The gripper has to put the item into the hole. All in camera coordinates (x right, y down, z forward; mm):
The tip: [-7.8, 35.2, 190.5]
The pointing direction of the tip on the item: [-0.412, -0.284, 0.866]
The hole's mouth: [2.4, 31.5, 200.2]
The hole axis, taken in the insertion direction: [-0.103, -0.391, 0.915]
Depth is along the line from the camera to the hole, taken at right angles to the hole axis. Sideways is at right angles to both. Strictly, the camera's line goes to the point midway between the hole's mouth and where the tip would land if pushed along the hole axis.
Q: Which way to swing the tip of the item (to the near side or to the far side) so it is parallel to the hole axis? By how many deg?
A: Near side, 2°
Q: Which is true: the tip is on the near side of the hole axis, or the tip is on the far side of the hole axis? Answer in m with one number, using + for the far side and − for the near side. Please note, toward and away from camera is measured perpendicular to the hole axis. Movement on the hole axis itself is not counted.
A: -0.0018
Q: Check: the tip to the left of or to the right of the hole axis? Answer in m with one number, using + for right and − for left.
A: -0.0111
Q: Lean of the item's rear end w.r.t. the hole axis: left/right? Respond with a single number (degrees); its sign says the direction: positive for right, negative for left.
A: 19
